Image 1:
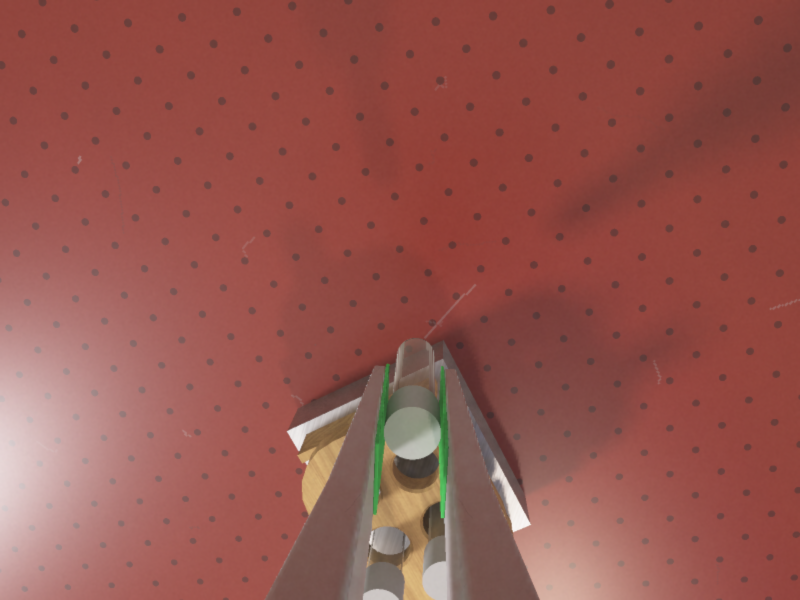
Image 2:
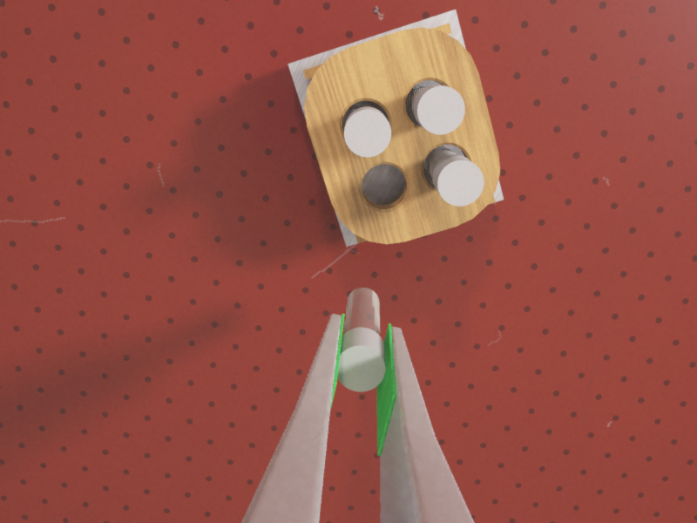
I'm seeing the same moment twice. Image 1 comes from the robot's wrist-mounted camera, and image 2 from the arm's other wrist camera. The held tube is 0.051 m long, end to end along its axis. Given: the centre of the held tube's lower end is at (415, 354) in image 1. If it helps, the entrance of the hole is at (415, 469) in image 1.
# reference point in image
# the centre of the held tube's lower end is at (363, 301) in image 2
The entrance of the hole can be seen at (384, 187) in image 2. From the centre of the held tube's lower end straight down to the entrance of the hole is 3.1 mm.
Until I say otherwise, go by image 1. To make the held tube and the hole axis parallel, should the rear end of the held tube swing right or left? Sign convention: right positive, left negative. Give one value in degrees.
-2

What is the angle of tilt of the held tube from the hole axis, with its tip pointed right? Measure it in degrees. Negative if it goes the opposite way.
-2

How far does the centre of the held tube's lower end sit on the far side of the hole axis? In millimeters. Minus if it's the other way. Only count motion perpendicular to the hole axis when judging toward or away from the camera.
-36.6
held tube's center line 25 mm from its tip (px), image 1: (414, 387)
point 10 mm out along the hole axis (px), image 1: (414, 485)
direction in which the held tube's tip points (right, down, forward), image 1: [0.03, -0.26, 0.96]
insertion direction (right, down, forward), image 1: [0.06, -0.26, 0.96]
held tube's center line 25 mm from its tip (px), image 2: (361, 330)
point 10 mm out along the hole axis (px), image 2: (385, 192)
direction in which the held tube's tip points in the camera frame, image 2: [0.03, -0.26, 0.96]
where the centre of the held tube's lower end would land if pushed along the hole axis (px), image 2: (363, 298)
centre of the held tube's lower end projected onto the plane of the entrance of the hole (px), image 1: (416, 350)

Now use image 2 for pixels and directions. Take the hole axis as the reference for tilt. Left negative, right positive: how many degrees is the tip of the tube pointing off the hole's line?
2°

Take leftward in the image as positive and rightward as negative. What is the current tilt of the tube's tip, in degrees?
-2°
